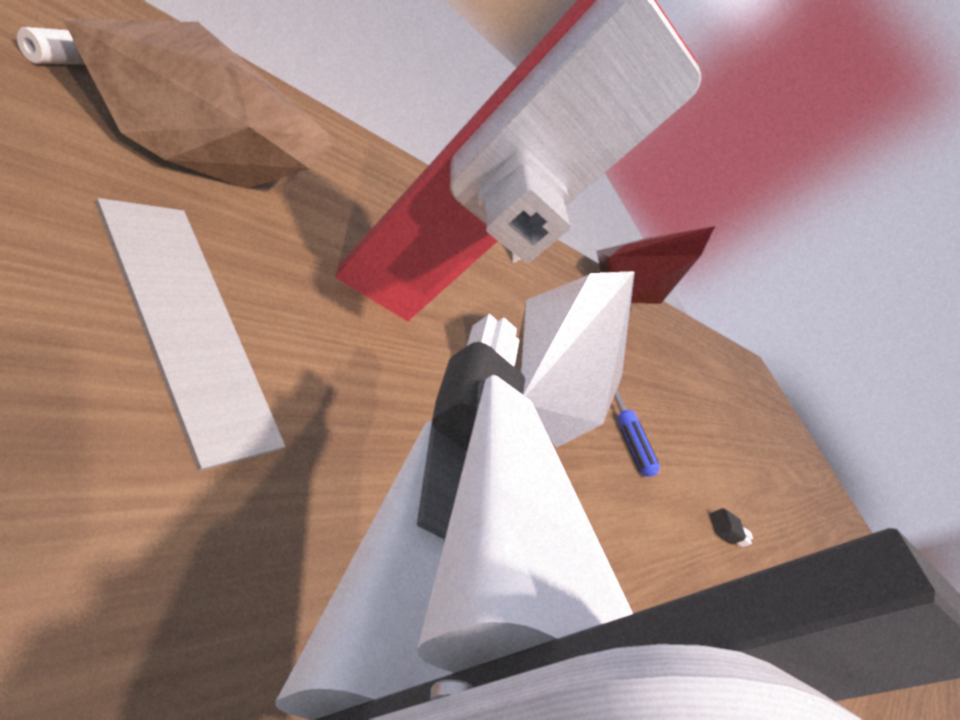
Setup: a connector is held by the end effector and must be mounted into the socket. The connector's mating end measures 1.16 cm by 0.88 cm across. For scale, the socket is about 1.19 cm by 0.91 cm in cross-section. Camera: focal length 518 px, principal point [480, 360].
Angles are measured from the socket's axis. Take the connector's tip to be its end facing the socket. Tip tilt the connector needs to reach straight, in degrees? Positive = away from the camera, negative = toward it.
-5°

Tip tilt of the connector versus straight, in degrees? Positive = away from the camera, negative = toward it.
+5°

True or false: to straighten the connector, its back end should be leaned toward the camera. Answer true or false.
false

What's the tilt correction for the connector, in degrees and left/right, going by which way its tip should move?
11° left

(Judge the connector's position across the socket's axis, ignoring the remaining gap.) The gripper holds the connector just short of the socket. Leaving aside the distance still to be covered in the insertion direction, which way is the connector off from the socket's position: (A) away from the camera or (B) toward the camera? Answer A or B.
A

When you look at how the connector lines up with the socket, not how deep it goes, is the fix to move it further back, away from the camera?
No

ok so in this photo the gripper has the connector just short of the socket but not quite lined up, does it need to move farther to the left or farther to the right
farther to the right

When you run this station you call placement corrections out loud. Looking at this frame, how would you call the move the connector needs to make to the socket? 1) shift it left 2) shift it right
2

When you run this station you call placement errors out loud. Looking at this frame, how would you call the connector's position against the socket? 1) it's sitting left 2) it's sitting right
1
